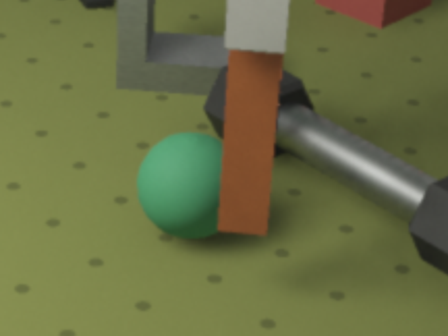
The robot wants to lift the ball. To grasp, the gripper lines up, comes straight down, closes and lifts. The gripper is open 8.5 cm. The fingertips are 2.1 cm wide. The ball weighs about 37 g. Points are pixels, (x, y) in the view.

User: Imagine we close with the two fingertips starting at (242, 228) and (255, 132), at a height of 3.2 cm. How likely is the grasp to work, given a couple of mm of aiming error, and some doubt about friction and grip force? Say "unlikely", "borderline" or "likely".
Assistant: unlikely
